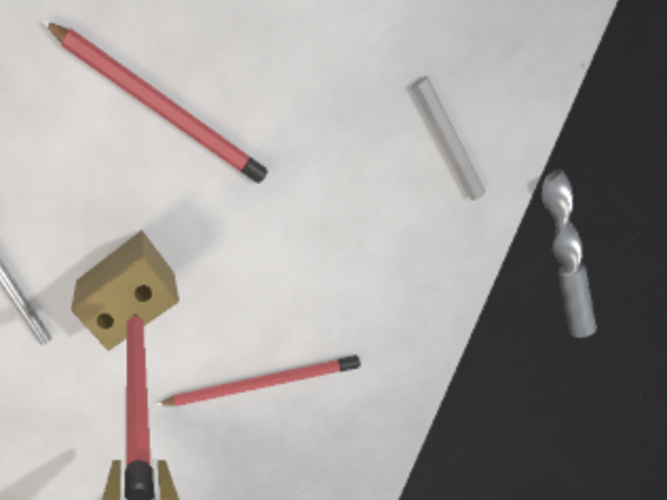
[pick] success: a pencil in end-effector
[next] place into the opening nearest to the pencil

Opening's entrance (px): (143, 293)
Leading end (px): (135, 313)
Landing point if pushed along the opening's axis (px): (134, 293)
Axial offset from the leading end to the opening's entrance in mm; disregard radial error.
Hard to tell at this size: probably 13 to 43 mm. A closer look would help.
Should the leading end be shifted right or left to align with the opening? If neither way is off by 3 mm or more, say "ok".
Right
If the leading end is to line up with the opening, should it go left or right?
Right
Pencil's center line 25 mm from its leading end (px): (135, 338)
